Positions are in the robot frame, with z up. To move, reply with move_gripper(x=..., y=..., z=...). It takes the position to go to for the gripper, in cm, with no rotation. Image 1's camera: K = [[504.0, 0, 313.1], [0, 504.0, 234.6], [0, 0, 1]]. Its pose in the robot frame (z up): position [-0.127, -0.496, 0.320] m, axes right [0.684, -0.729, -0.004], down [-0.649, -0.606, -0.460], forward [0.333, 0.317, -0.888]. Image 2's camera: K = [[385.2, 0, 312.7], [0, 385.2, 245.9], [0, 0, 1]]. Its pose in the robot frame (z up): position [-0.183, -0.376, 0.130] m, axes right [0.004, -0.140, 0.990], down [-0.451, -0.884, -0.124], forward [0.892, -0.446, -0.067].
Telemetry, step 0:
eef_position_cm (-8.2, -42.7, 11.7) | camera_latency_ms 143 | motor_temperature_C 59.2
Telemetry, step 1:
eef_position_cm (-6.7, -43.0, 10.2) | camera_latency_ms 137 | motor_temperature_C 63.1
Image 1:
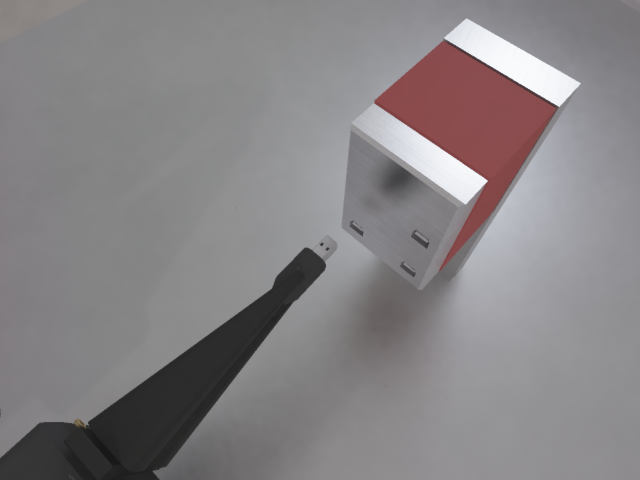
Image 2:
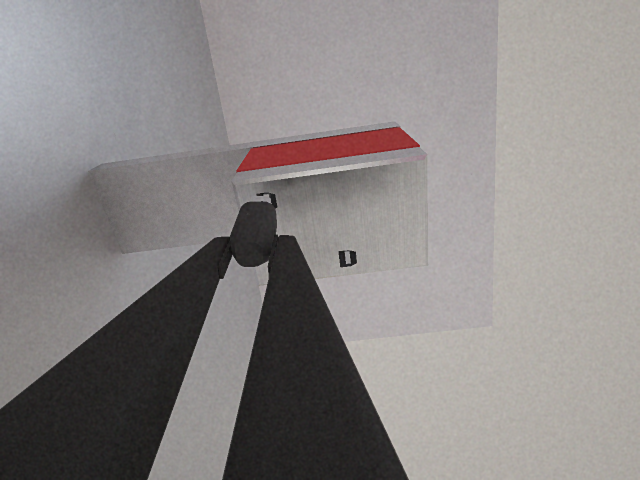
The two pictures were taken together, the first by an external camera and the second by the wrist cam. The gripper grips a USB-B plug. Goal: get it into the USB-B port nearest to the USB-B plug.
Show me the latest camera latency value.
137 ms
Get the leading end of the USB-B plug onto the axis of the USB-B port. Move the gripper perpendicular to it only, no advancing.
move_gripper(x=-6.7, y=-43.4, z=10.2)
